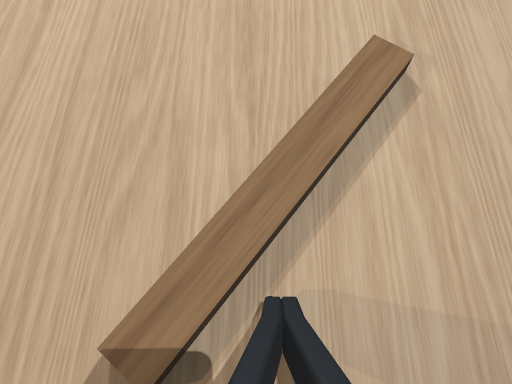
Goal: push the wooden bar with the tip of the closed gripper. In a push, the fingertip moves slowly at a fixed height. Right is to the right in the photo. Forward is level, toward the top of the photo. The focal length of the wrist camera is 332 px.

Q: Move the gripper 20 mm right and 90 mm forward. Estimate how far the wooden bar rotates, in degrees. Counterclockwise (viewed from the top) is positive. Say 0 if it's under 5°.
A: 0
